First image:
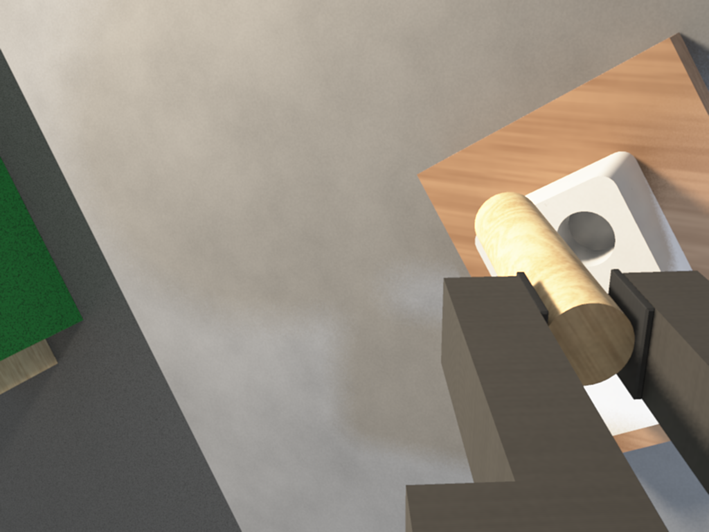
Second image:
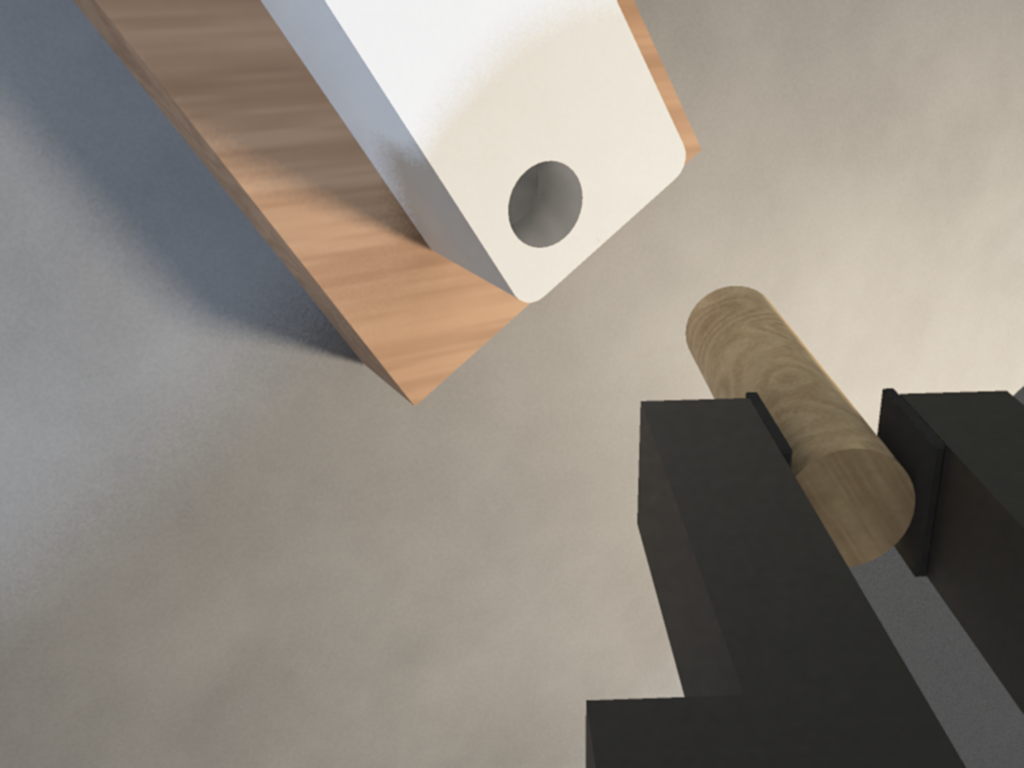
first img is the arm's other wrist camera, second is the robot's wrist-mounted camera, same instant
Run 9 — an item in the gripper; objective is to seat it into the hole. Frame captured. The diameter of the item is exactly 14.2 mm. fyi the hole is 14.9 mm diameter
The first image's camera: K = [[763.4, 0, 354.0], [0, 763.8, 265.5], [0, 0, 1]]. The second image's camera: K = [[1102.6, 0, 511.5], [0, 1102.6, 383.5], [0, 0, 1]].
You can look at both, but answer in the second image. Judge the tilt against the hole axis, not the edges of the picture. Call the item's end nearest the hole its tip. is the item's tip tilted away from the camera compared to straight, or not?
yes
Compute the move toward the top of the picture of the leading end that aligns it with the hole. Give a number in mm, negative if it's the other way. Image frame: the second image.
6
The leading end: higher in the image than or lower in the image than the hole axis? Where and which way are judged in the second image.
lower
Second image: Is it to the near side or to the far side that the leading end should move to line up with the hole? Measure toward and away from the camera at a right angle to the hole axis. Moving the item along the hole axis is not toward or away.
near side
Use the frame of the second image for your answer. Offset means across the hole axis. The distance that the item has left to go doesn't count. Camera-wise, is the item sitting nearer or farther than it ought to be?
farther
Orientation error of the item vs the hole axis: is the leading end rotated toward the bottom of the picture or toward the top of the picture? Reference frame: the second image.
up
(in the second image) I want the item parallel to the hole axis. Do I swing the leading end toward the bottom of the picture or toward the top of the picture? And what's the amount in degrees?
down, 11°
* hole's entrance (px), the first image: [585, 239]
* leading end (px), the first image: [507, 223]
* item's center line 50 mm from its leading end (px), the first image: [575, 326]
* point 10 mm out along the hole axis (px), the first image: [577, 250]
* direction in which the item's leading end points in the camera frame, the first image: [-0.03, -0.38, 0.92]
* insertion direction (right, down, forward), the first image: [0.45, -0.31, 0.83]
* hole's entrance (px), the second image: [546, 204]
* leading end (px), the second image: [732, 330]
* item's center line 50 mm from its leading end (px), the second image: [829, 481]
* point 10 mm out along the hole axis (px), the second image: [579, 218]
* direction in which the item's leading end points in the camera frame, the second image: [-0.03, -0.38, 0.92]
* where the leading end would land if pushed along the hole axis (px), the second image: [597, 267]
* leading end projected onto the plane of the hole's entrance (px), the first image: [547, 186]
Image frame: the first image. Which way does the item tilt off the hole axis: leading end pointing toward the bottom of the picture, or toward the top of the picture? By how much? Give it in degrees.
up, 2°
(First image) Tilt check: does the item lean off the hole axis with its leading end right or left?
left
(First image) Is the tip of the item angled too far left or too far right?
Too far left
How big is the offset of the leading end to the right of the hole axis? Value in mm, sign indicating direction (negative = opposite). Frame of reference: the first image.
-11
